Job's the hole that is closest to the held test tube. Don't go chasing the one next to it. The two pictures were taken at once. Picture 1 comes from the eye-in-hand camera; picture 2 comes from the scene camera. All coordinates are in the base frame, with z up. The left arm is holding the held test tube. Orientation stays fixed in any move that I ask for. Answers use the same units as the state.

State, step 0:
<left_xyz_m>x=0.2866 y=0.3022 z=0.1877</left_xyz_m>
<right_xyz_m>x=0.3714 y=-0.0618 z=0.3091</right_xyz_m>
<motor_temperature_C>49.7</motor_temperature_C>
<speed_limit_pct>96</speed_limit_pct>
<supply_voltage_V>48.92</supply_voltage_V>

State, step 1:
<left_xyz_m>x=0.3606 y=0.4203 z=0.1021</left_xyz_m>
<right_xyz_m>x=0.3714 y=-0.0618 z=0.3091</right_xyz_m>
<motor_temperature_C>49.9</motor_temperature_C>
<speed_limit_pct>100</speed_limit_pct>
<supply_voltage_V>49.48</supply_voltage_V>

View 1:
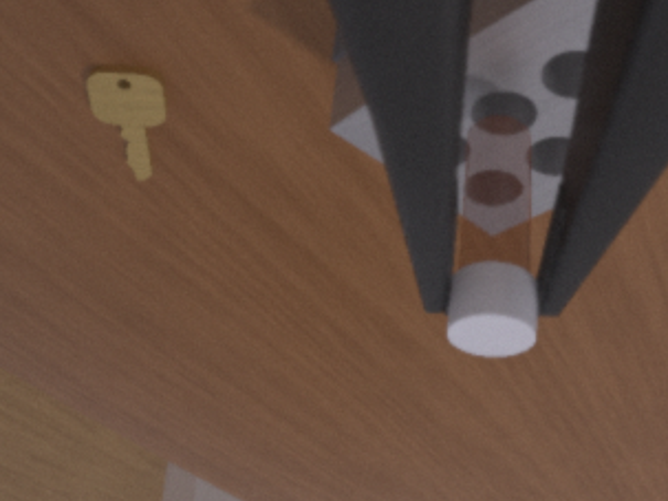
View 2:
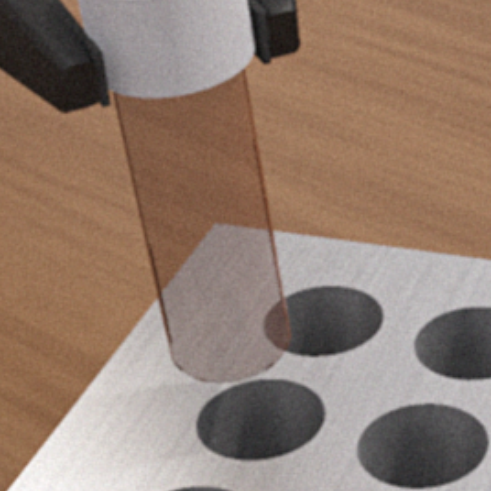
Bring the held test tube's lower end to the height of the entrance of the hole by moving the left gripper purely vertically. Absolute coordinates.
x=0.3606 y=0.4203 z=0.0937

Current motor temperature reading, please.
49.9 C

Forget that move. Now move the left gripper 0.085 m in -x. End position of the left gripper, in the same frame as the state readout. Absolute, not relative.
x=0.2756 y=0.4203 z=0.1021
